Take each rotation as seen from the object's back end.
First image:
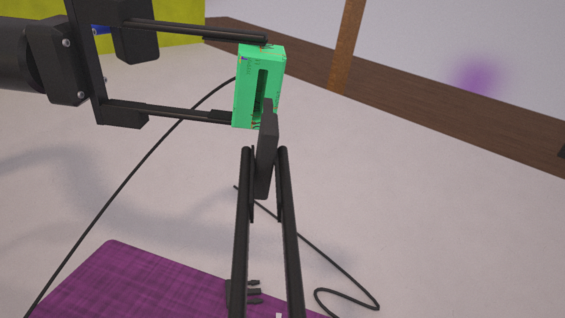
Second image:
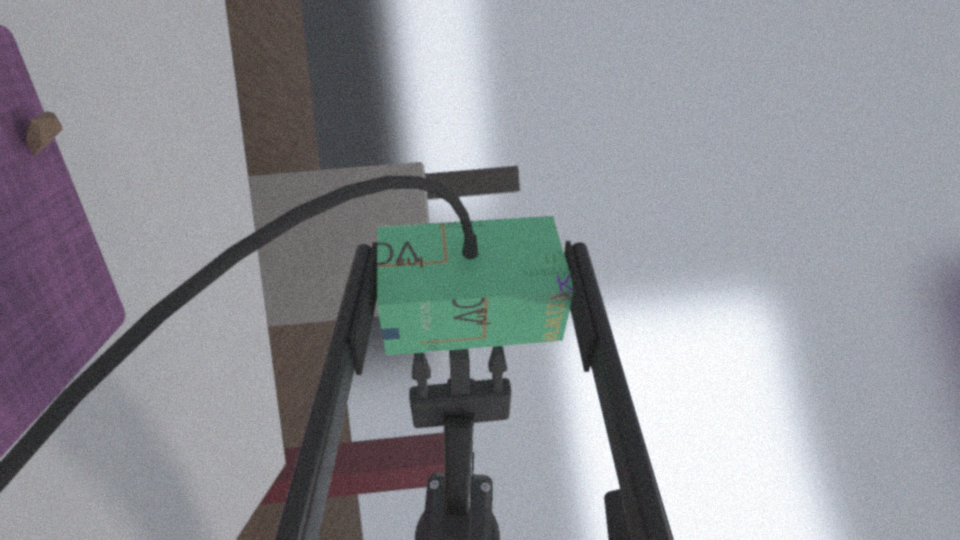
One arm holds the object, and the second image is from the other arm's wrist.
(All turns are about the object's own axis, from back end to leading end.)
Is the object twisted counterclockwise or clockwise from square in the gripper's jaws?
clockwise
